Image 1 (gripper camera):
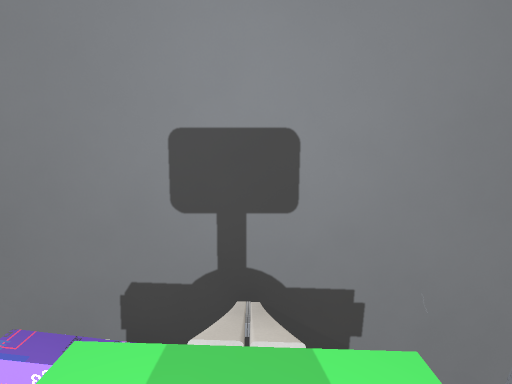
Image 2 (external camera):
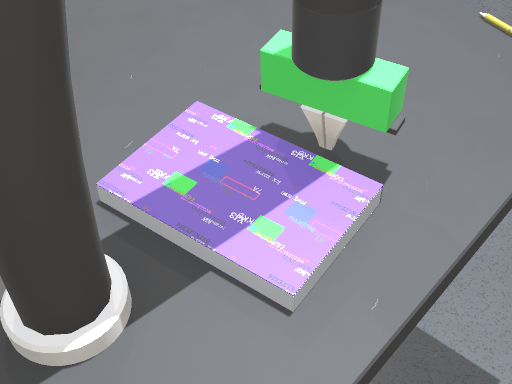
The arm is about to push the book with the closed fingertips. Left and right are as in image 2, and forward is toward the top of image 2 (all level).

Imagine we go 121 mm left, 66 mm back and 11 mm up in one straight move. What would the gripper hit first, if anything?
The book
